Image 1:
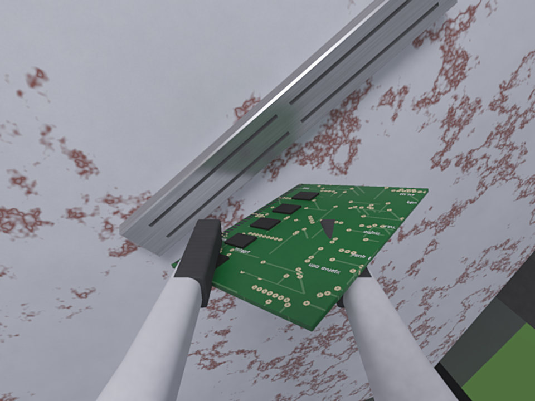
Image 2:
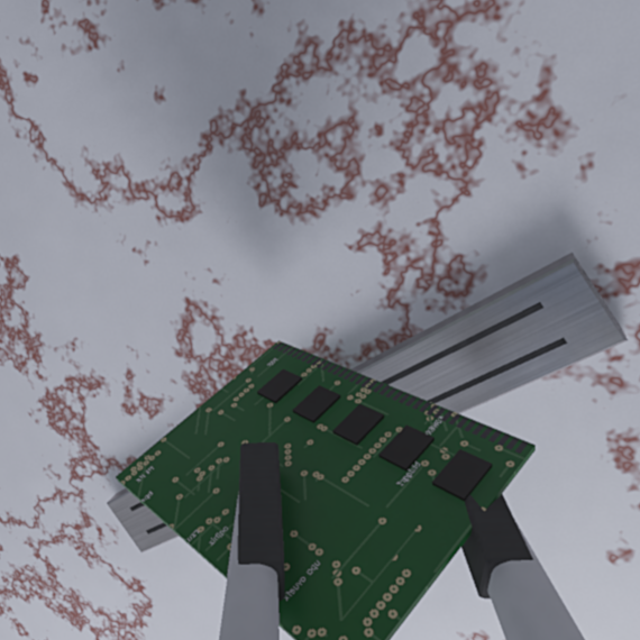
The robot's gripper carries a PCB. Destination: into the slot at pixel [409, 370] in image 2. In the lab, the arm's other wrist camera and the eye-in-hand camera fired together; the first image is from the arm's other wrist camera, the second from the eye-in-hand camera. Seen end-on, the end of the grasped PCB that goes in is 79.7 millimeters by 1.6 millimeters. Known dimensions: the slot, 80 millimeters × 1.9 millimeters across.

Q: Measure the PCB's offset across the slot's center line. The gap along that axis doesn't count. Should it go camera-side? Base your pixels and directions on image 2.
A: No.
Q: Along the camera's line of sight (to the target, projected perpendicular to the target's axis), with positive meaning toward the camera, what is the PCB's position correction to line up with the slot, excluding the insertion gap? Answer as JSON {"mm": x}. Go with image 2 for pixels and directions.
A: {"mm": -3}
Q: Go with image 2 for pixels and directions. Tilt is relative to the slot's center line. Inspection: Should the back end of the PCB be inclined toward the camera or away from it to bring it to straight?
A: The back end should be inclined 29.6° toward the camera.
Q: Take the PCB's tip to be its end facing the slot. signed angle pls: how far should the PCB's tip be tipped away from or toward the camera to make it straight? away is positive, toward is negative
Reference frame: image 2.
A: +29.6°
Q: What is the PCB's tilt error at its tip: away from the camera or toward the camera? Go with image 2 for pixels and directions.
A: The tip is off by 29.6° toward the camera.
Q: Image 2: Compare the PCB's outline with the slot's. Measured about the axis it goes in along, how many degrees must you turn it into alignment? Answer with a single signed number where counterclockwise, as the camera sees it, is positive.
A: +32.1 degrees
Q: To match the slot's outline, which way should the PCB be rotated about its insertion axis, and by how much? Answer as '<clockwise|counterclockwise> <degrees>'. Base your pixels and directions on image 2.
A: counterclockwise 32.1
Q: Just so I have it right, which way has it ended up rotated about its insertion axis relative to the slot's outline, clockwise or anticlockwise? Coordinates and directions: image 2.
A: Clockwise
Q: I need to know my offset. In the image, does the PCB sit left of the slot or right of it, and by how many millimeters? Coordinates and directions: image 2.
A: Left of it, 5 mm
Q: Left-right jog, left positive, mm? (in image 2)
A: -5 mm
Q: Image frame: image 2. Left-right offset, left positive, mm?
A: 5 mm
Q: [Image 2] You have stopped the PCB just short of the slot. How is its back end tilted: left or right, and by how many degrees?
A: Left, 18.1°
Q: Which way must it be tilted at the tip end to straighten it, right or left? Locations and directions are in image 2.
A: left
